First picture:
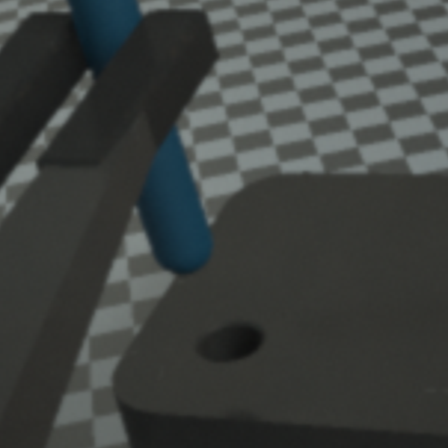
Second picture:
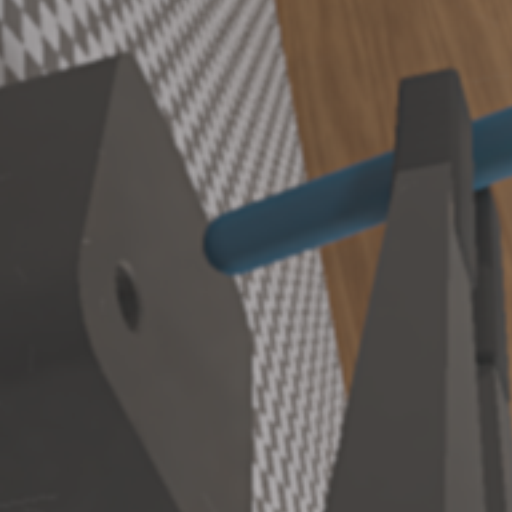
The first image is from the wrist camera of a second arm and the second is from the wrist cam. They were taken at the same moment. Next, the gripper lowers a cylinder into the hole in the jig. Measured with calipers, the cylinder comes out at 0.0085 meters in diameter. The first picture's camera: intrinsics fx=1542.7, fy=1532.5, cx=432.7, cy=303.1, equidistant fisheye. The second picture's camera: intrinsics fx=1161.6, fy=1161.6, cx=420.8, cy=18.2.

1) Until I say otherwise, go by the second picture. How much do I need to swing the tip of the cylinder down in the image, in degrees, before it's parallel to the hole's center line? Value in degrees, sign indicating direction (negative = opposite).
-4.7

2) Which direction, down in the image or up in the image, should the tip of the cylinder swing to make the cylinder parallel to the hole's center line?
up

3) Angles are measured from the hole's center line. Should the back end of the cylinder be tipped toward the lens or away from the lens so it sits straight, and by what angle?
Away from the lens, 3.2°

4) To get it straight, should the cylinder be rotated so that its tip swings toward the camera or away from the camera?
Toward the camera

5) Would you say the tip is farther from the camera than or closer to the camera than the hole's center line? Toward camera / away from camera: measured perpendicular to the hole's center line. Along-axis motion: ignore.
closer

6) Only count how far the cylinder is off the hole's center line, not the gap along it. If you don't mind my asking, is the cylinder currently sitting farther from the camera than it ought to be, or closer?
closer
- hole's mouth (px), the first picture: (230, 341)
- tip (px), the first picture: (190, 269)
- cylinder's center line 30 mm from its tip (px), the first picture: (125, 72)
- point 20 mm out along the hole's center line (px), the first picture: (202, 218)
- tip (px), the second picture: (205, 253)
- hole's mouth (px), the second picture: (129, 297)
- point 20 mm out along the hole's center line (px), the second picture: (275, 257)
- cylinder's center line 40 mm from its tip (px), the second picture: (493, 147)
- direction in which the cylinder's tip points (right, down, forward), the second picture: [-0.93, 0.35, 0.06]
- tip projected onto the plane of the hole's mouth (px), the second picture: (120, 277)
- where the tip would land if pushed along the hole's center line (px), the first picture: (207, 338)

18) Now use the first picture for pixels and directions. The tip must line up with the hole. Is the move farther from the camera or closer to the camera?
closer

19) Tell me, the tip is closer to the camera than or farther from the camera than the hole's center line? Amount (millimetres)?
farther, 1.8 mm
